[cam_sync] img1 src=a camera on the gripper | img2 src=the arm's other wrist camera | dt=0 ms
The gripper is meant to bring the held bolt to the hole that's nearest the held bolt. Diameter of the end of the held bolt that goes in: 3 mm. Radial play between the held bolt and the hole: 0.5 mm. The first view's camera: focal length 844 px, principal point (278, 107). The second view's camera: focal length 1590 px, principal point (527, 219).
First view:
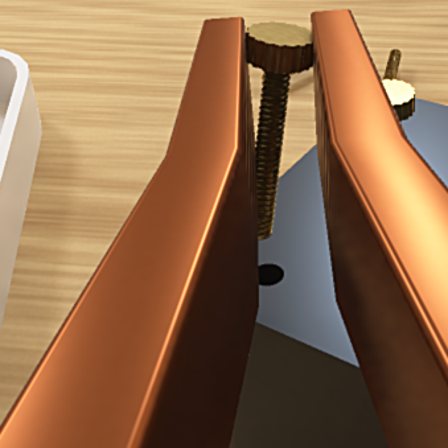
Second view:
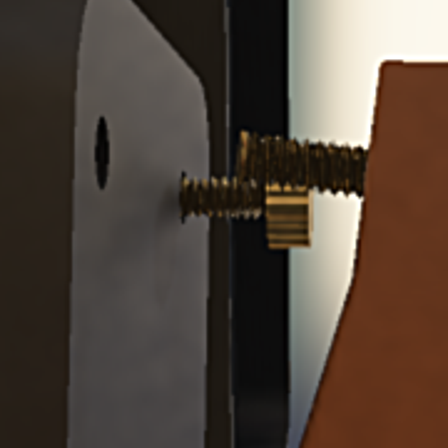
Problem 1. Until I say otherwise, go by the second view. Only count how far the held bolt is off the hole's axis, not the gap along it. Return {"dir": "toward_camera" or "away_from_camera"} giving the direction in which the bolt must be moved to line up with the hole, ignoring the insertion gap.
{"dir": "away_from_camera"}

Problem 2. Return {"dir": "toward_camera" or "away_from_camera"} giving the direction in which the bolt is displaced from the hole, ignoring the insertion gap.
{"dir": "toward_camera"}

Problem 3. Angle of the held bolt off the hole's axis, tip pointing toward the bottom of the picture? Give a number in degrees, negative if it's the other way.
-6

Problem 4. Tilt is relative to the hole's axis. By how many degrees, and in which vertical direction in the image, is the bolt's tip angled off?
6° up

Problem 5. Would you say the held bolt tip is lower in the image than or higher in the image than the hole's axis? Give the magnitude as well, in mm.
Lower, 0.2 mm

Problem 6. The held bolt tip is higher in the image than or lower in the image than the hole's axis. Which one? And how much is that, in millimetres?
Lower, 0.2 mm

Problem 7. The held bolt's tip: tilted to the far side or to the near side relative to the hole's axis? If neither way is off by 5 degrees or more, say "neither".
Near side

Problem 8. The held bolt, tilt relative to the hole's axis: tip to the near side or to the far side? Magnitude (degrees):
Near side, 10 degrees
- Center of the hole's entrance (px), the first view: (267, 274)
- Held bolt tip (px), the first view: (258, 233)
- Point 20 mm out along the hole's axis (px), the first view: (255, 130)
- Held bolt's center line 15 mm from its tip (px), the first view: (272, 112)
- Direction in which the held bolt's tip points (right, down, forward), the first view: [-0.11, 0.91, 0.40]
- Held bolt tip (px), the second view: (238, 158)
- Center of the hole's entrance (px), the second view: (102, 153)
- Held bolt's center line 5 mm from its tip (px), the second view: (332, 168)
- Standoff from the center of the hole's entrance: 7.3 mm
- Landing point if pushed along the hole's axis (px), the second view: (97, 156)
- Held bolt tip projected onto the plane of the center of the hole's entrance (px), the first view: (263, 282)

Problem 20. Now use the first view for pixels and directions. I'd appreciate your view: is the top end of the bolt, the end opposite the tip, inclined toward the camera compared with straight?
No

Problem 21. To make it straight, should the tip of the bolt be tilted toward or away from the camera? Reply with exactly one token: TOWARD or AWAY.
AWAY
